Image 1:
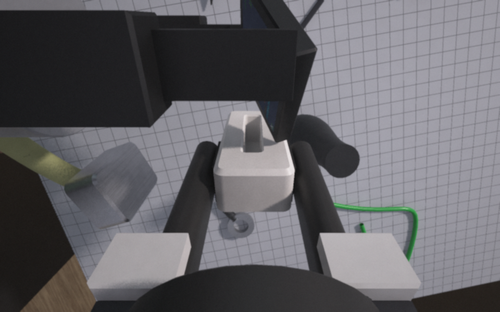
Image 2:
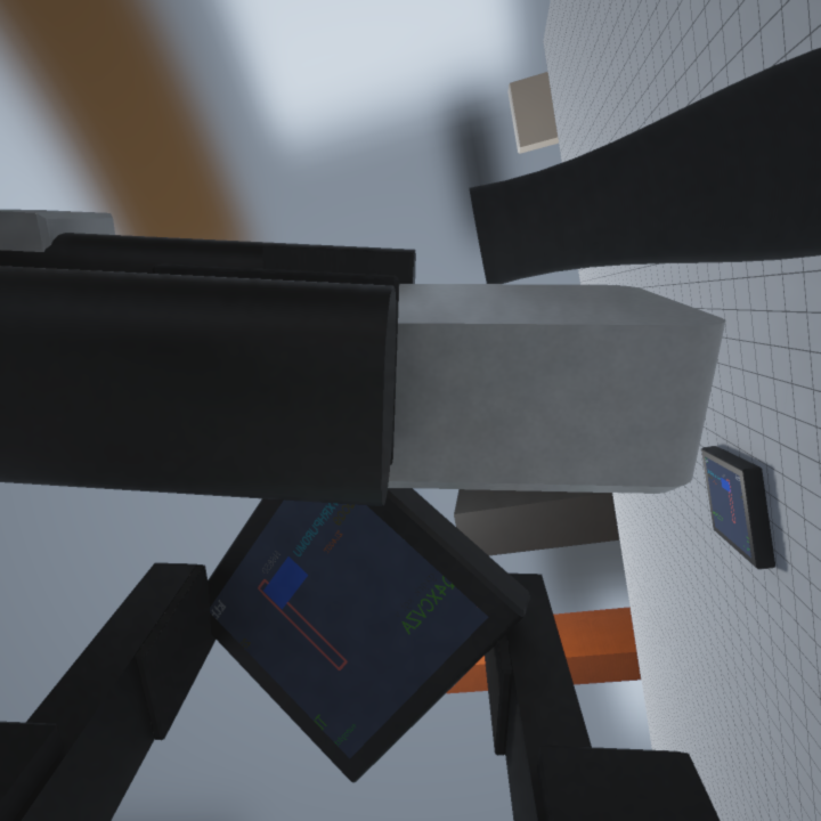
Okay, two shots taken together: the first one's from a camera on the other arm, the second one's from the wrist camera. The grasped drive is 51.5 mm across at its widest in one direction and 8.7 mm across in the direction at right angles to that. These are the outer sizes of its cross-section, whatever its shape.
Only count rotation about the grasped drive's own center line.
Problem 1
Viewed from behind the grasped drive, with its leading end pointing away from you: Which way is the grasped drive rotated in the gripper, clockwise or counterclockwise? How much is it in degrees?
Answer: 22 degrees counterclockwise
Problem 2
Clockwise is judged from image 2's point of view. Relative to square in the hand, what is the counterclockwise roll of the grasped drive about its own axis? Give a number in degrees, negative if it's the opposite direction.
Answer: -22
